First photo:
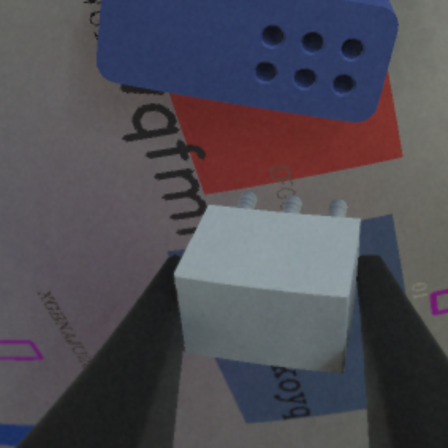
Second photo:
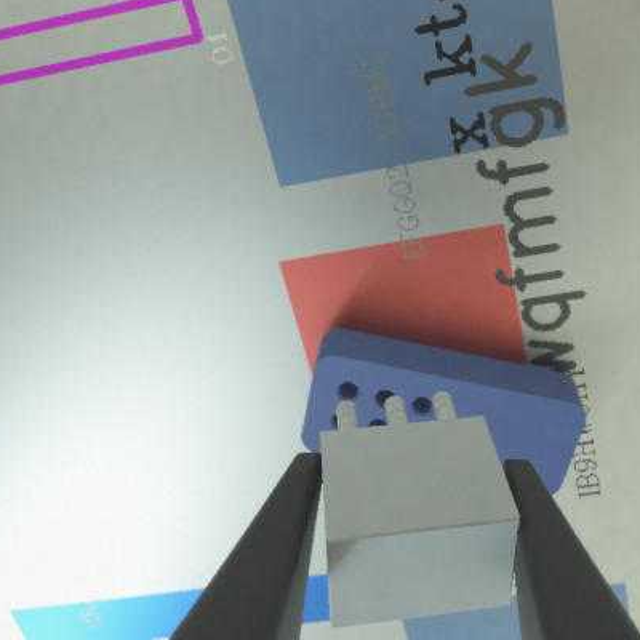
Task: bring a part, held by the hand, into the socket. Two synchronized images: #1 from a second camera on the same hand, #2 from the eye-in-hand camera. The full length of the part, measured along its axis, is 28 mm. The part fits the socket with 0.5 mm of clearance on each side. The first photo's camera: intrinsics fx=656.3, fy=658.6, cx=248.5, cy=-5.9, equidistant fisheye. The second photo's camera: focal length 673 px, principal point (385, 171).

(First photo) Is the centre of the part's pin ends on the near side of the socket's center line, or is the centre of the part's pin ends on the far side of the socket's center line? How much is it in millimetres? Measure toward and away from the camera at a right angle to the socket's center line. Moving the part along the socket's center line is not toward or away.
19.4 mm to the far side
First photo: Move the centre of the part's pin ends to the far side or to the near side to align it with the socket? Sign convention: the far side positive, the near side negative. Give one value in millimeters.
-19.4
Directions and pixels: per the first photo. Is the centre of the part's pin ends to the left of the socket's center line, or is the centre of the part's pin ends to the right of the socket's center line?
Left
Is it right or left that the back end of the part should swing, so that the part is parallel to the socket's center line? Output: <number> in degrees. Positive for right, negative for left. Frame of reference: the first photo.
10
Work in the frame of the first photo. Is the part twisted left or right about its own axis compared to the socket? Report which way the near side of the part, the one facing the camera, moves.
Left
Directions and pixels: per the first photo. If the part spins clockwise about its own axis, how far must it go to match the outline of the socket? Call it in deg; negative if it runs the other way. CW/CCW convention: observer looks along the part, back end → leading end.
12
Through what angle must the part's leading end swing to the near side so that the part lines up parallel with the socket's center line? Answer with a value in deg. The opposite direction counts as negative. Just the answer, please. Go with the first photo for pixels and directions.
4
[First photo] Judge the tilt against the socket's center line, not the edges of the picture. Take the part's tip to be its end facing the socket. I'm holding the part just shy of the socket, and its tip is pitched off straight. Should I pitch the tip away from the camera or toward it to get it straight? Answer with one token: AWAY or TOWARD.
TOWARD
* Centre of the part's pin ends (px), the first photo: (293, 220)
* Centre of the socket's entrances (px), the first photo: (308, 61)
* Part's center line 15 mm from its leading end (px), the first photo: (277, 274)
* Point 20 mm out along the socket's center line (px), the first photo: (312, 112)
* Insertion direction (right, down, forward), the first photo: [0.05, -0.34, 0.94]
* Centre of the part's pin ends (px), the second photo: (394, 422)
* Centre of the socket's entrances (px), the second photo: (381, 413)
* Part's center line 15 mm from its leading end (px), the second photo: (408, 495)
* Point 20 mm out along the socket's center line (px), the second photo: (375, 486)
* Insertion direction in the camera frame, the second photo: [0.05, -0.34, 0.94]
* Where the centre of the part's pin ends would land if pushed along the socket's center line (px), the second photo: (398, 336)
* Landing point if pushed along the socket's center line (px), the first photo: (292, 144)
